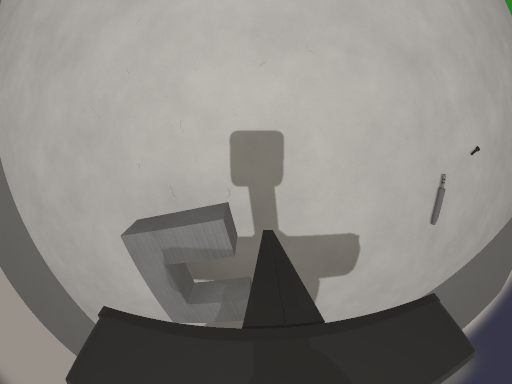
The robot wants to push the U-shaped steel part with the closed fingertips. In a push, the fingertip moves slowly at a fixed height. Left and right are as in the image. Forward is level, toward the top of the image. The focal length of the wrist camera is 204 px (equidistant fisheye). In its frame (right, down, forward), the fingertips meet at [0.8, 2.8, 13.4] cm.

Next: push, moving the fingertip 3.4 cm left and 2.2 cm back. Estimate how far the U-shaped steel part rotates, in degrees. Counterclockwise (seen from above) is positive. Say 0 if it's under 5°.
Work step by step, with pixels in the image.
The push goes from [267, 233] to [219, 259].
In the image, it goes mostly left.
The center of mass is at [188, 274].
The push's line passes through the center of mass.
Pushing left, through the center of mass, slides it with almost no turn.
Answer: 0
